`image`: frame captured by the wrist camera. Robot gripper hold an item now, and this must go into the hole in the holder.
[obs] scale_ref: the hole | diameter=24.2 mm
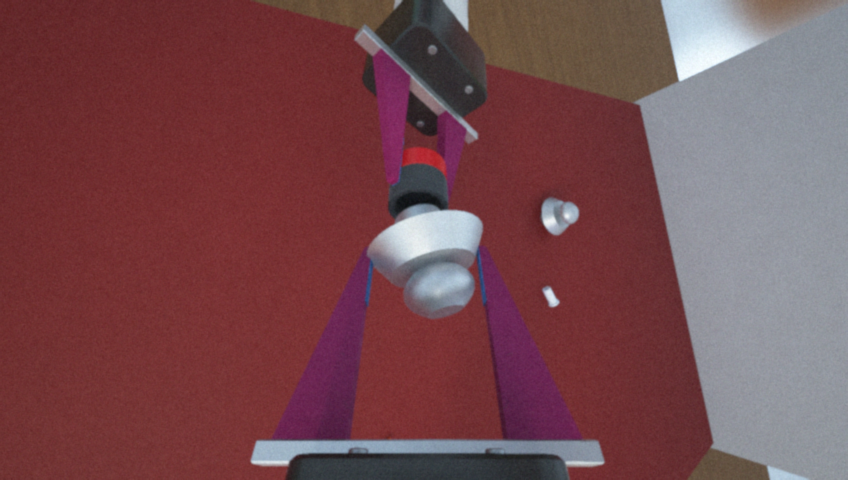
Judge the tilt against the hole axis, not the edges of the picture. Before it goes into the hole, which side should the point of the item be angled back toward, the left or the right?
It should be angled back toward the right.

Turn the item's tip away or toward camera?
away

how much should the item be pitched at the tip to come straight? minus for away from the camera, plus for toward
-5°
